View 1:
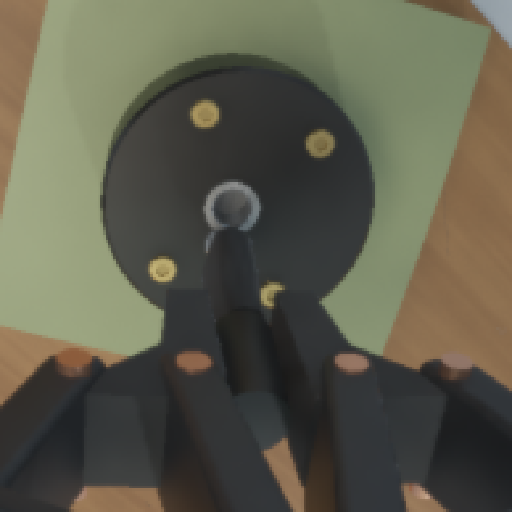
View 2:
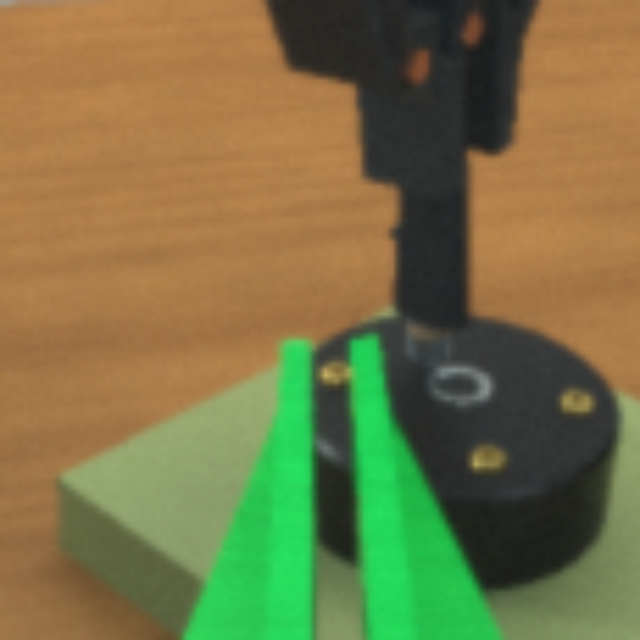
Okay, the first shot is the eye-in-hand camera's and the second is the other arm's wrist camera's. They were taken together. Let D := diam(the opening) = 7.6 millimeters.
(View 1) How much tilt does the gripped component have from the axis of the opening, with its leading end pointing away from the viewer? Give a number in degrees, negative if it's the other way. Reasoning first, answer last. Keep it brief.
If it were straight, the gripped component would be seen about 21° from end-on
It's seen about 24° from end-on
Its tail end leans 24 - 21 = 3° away from the viewer, so its leading end points toward the viewer
=> -3

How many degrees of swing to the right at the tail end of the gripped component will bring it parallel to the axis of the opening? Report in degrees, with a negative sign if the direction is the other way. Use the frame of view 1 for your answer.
1

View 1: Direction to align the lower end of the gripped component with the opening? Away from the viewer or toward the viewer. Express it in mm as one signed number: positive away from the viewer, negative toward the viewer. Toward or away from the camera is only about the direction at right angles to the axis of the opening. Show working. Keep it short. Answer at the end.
View 1: leading end at x=222, y=243, opening at x=232, y=208
View 2: leading end at x=430, y=357, opening at x=458, y=384
Let g be the gap along the axis, d the offset away from view 1's camera, and s the offset to the right in view 1
s ≈ -3.5 mm
In view 1 it looks 6.1 mm out along the axis: 0.32 g + 0.95 d + 0.03 s = 6.1
In view 2 it looks 4.1 mm out along the axis: 0.84 g + 0.07 d - 0.54 s = 4.1
Solving: g = 2.1 mm, d = 5.8 mm
=> -5.8
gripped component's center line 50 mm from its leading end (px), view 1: x=247, y=381
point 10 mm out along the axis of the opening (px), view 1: x=236, y=225
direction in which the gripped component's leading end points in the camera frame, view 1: [0.07, -0.36, 0.93]
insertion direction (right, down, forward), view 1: [0.07, -0.30, 0.95]
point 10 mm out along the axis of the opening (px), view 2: x=464, y=333
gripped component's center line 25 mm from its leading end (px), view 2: x=432, y=224
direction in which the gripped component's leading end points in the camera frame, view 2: [0.02, 0.88, 0.48]
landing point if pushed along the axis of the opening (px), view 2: x=429, y=367
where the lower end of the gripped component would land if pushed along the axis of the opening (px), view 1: x=222, y=239
